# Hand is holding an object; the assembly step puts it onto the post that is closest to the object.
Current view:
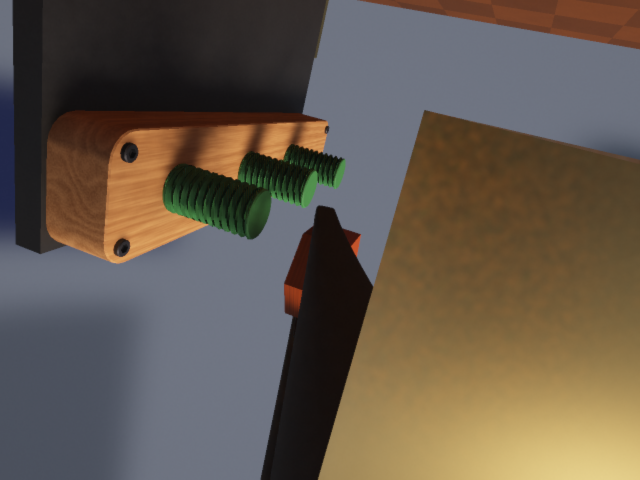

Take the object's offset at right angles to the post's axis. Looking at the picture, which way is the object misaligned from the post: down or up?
Down
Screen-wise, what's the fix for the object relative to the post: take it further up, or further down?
Take it further up on the screen.
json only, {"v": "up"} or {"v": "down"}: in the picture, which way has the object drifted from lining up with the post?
{"v": "down"}
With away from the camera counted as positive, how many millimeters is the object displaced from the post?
7.5 mm
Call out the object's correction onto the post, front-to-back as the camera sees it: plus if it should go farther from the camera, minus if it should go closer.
-7.5 mm
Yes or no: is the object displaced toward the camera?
No
